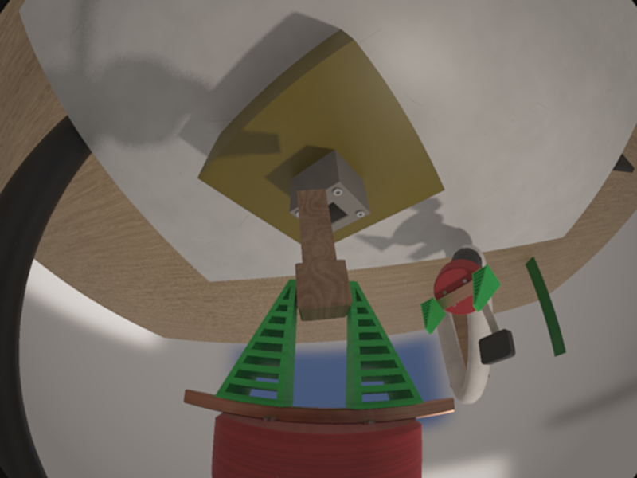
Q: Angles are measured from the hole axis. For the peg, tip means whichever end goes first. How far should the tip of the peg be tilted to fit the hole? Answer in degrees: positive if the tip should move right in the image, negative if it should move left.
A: +4.0°

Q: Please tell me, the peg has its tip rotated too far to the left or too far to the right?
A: Too far to the left.

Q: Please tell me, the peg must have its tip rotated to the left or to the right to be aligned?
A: To the right.

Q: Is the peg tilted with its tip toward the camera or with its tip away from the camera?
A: It's tilted 2.5° with its tip toward the camera.

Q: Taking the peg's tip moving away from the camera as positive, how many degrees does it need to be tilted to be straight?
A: 2.5°

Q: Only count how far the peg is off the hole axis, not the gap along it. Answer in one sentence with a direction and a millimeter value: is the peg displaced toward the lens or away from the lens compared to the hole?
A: It is displaced 32 mm toward the lens.

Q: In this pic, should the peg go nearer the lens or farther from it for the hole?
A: Farther

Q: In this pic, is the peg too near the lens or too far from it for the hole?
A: Too near

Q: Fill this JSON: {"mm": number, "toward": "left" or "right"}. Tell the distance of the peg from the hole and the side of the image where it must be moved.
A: {"mm": 12, "toward": "right"}
